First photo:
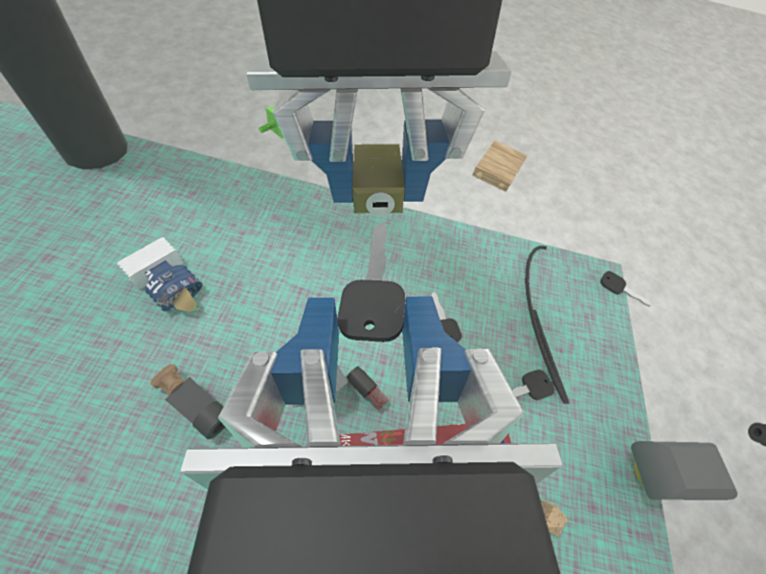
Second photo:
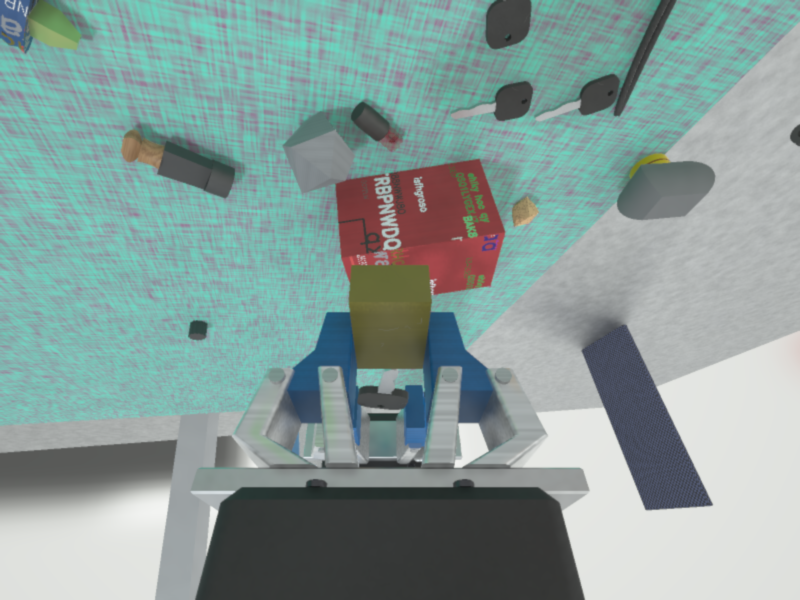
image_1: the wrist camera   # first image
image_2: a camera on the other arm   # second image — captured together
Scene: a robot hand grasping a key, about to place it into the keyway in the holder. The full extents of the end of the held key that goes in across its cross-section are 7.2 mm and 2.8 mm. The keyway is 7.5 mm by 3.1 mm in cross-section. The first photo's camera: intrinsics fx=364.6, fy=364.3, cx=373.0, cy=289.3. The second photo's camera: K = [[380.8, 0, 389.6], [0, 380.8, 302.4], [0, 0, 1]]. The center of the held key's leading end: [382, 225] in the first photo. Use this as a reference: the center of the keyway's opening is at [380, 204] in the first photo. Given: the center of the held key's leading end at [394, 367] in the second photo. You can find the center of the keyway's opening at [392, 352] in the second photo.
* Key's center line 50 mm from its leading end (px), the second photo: [381, 402]
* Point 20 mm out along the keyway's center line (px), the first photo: [381, 233]
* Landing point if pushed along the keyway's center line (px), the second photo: [394, 349]
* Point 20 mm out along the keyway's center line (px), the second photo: [392, 377]
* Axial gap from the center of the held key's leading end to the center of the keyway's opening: 13.4 mm
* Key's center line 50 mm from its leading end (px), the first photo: [369, 324]

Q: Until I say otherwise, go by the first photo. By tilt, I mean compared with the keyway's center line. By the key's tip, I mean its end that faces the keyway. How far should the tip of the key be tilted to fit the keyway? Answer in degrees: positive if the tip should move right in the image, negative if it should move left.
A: -8°

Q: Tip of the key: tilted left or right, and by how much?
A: Right by 8°

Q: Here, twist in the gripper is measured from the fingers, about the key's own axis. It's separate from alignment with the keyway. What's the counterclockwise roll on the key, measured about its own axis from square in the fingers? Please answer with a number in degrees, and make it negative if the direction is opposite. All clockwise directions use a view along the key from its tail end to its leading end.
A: 4

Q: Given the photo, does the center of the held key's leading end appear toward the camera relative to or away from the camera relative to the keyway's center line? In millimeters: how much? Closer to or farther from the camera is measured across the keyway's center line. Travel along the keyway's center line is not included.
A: Away, 1.1 mm

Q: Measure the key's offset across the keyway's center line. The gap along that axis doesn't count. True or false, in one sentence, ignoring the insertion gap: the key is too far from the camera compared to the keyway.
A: True, it is too far from the camera.
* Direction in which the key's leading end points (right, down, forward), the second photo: [0.13, -0.51, -0.85]

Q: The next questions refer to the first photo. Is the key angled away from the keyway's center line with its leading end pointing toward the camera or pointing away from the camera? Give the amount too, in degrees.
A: Toward, 7°
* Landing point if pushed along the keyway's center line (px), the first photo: [382, 206]
